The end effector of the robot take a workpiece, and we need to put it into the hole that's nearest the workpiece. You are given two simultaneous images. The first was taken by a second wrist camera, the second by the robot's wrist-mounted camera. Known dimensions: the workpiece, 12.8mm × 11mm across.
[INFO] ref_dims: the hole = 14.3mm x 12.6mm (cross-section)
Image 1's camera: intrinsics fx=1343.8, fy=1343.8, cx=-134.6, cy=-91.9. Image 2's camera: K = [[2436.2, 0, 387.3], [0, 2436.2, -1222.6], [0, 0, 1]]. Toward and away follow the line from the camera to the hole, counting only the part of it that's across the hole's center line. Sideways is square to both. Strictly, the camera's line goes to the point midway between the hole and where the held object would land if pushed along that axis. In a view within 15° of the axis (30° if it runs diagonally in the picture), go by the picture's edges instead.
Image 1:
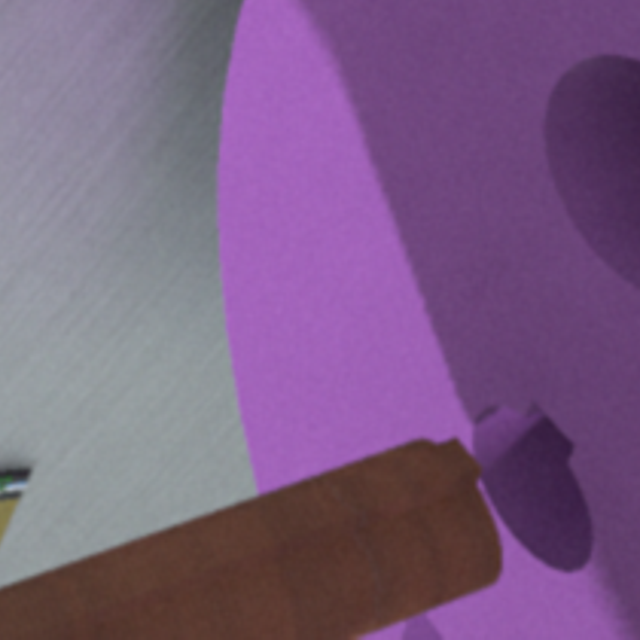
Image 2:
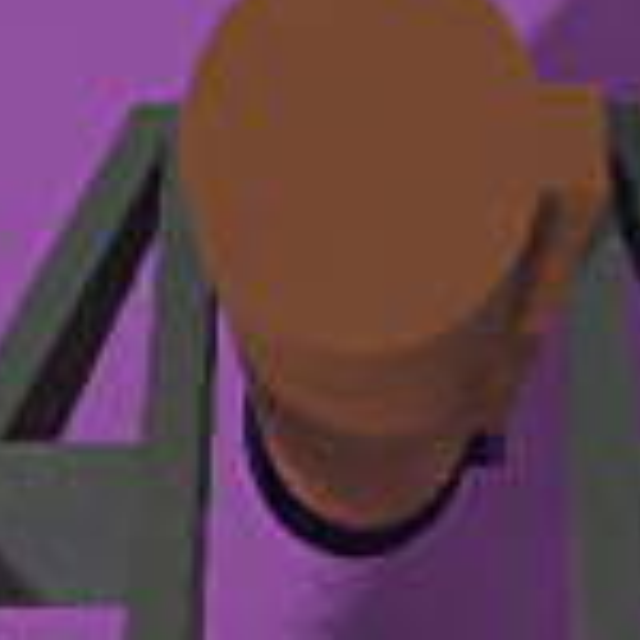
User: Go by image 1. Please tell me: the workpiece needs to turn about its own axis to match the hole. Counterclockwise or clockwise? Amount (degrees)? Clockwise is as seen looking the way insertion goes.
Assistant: 0.0°
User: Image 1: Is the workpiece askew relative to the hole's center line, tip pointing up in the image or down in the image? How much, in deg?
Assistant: 0.4° down
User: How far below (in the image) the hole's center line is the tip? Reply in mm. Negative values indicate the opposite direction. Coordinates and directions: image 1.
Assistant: -0.4
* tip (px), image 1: x=450, y=511
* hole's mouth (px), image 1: x=529, y=487
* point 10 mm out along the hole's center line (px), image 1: x=422, y=528
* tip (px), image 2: x=365, y=399
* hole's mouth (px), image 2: x=357, y=417
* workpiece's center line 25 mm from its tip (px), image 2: x=364, y=336
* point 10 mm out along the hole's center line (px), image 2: x=355, y=398
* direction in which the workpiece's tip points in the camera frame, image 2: [-0.01, 0.63, 0.78]
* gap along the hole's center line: 7.4 mm
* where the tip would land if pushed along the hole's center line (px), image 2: x=366, y=413
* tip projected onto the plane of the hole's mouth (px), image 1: x=529, y=481
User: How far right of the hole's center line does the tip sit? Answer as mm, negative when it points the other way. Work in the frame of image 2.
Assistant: 0.5
